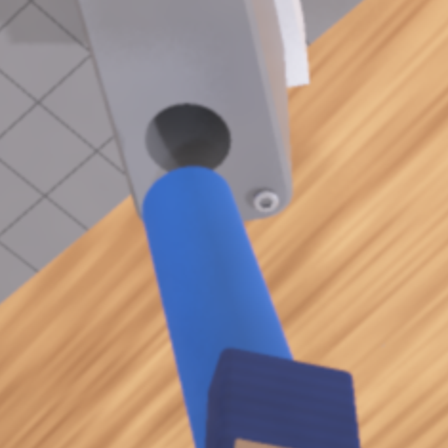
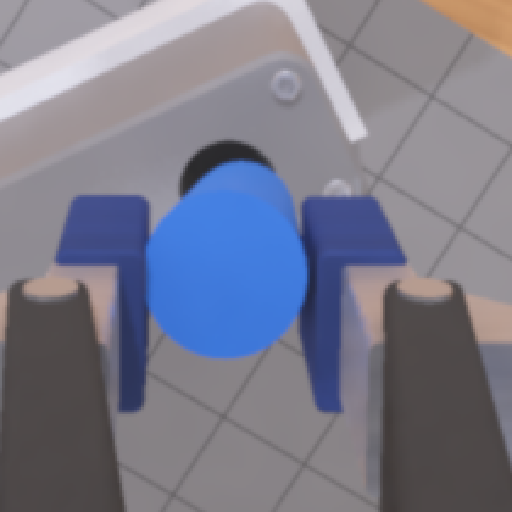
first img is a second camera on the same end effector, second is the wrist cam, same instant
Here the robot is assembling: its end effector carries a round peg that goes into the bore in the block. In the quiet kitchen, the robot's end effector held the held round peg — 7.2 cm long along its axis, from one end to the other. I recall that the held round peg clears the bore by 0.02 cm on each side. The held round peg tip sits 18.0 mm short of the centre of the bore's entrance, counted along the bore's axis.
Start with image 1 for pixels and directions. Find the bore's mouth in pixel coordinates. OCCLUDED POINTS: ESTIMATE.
(188, 140)
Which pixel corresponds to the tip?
(187, 206)
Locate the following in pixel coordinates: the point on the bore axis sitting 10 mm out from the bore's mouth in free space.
(184, 171)
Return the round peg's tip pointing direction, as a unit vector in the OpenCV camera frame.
[-0.23, -0.37, 0.90]
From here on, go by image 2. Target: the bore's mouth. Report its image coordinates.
(228, 189)
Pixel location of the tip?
(241, 215)
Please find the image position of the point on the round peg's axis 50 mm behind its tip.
(231, 250)
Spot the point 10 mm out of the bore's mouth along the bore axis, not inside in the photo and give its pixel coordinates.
(231, 207)
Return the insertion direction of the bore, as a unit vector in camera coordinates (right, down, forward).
[-0.03, -0.11, 0.99]
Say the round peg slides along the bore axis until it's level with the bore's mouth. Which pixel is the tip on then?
(236, 181)
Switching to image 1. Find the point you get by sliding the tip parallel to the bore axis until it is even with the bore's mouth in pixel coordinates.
(193, 147)
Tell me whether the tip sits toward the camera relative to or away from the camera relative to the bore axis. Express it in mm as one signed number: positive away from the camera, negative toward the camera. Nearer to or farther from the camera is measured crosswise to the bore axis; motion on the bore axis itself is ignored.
1.5
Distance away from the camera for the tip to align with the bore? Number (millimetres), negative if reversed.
-1.5
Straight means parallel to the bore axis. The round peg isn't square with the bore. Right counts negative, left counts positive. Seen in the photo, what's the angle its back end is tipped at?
-13°
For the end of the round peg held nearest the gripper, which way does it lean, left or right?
right
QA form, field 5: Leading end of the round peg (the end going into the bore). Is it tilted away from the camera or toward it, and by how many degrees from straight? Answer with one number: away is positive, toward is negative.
2°
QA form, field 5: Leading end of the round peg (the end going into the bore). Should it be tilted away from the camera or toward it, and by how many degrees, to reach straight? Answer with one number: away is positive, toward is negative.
-2°
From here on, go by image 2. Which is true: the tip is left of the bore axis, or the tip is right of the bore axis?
Right
